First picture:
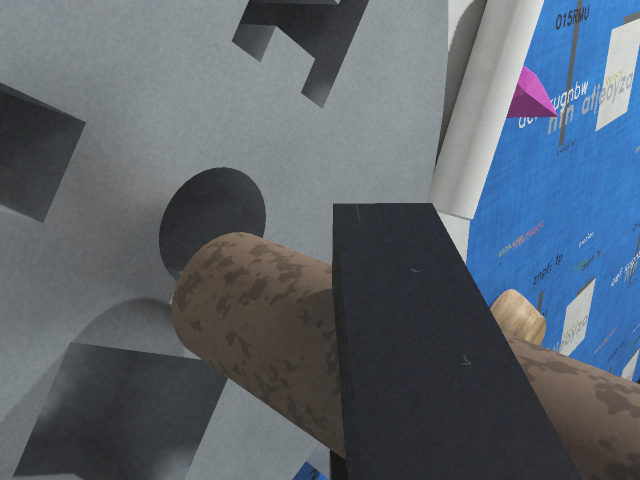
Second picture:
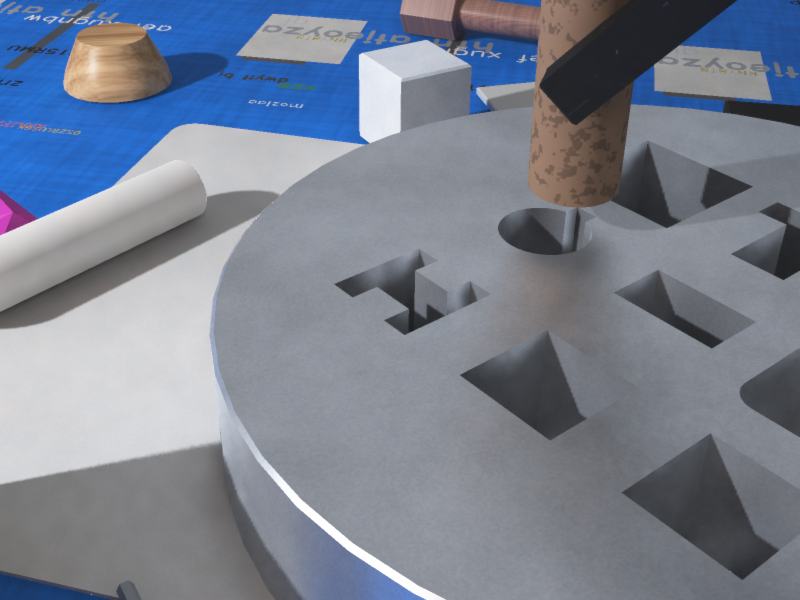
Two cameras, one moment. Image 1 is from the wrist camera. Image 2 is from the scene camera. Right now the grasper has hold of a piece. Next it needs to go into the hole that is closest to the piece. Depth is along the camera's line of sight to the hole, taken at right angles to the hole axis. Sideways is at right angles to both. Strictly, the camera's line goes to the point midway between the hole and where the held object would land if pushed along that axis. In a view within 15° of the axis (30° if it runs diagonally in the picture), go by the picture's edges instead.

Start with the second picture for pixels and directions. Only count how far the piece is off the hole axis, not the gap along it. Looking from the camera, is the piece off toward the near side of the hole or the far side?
Far side
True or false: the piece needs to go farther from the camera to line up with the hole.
False
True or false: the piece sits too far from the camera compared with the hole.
True
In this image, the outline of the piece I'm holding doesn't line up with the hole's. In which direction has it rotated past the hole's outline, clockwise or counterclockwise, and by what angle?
Counterclockwise, 34.2°.
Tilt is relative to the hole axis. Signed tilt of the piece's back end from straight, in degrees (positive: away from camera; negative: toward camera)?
-2.7°
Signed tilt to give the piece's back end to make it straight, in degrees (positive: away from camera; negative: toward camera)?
+2.7°
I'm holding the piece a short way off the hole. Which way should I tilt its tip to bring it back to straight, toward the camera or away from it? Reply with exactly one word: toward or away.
toward
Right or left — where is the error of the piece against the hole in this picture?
Right
